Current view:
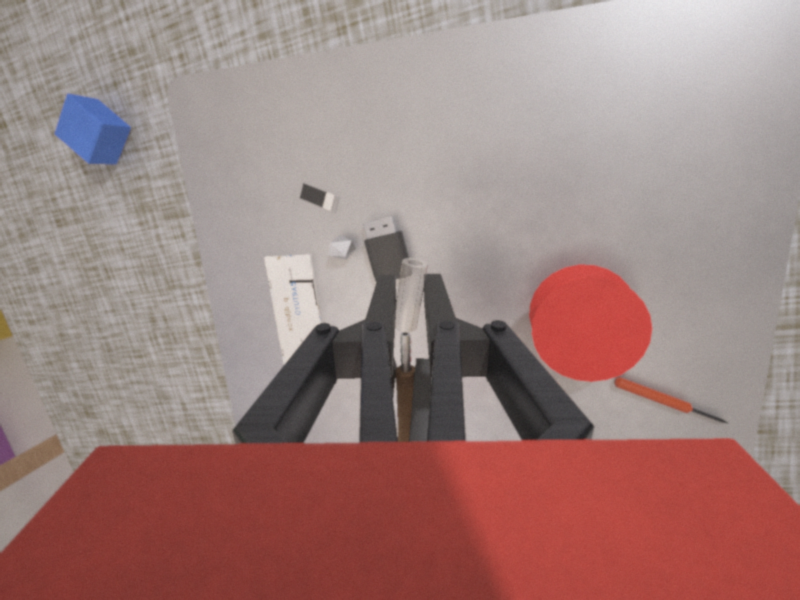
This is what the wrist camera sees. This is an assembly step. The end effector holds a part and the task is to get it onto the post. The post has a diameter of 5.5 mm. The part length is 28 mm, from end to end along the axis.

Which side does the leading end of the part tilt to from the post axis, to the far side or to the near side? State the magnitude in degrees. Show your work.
If it were straight, the part would be seen about 60° from end-on
It's seen about 61° from end-on
Its back end leans 61 - 60 = 1° to the far side, so its leading end points to the near side
So: near side, 1°
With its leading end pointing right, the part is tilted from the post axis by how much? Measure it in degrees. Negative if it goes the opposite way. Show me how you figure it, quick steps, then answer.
Leading end at [404, 326]
20 mm back along its center line: [412, 282]
If it were straight, that would be at [403, 281]
The difference has a component of 8.1 px right
At about 2.56 px/mm, that's 8.1 / 2.56 = 3.2 mm
Its back end leans asin(3.2 / 20) = 9° that way, so its leading end points left
So: -9
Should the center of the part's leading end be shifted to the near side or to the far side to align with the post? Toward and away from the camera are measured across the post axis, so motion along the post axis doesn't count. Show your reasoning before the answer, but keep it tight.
Leading end at [404, 326], post at [405, 334]
Gap along the axis ≈ 10.6 mm
Pushed straight on, it lands at [405, 348]
Its miss has a component of 14.3 px to the near side
Scale that way ≈ 1.21 px/mm
Offset = 14.3 / 1.21 = 11.8 mm
So: far side
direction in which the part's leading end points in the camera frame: [-0.14, 0.90, 0.42]
